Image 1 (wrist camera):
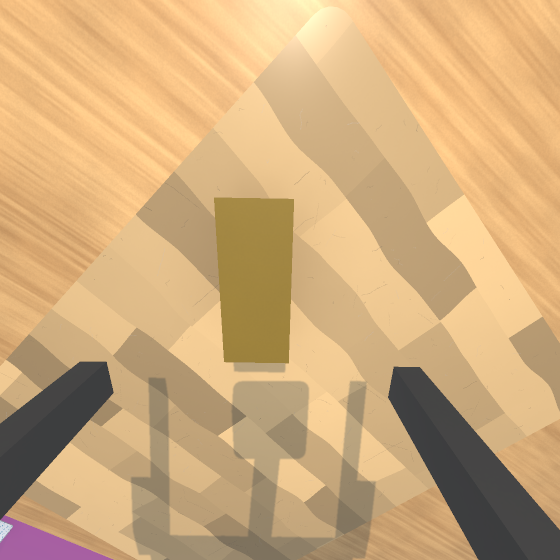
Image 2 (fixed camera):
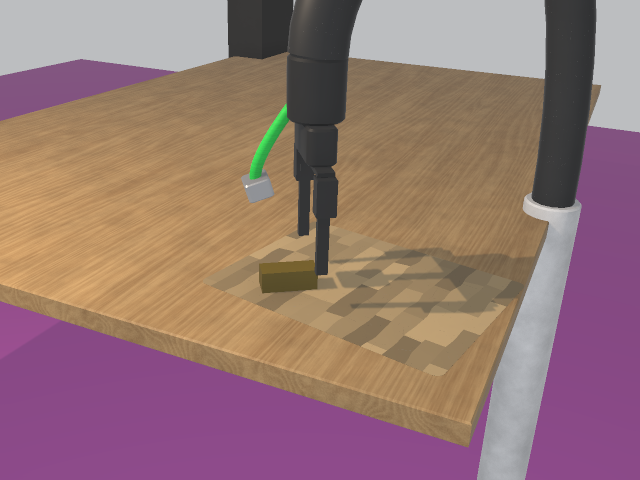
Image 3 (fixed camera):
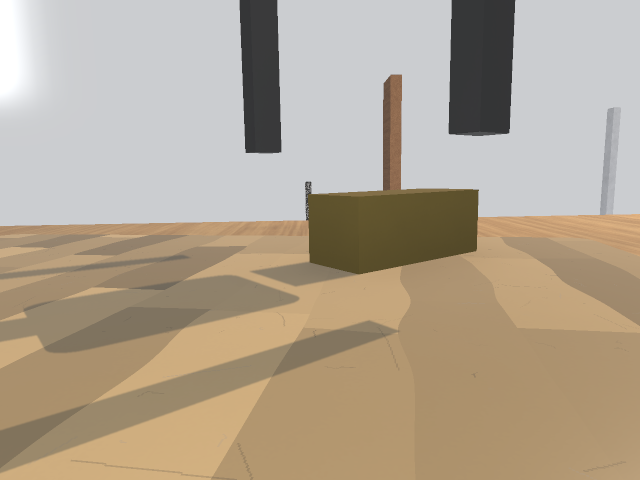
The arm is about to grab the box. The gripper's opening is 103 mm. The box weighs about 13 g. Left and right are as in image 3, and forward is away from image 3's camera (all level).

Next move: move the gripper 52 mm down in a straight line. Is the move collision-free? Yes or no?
No
